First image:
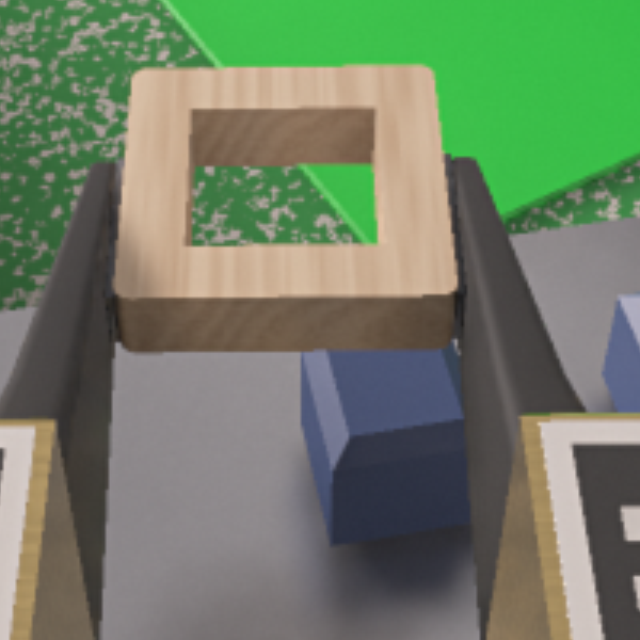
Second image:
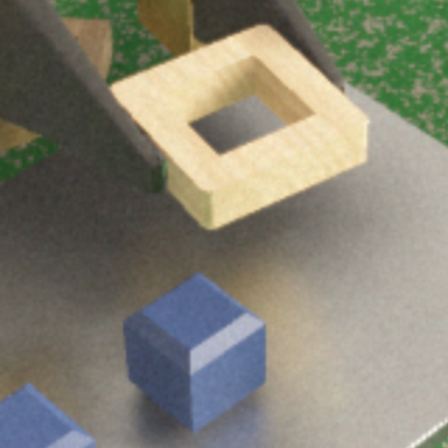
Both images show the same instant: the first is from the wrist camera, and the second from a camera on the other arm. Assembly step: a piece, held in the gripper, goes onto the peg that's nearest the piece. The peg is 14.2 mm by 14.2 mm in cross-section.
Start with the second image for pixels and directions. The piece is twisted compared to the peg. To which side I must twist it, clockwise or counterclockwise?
Counterclockwise
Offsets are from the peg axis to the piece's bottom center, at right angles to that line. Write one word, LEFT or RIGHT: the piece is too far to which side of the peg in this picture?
RIGHT
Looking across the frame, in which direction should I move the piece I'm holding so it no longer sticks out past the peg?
To the left.
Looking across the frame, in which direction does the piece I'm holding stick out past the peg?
To the right.
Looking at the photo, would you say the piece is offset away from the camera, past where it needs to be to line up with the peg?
Yes
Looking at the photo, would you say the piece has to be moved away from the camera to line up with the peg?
No
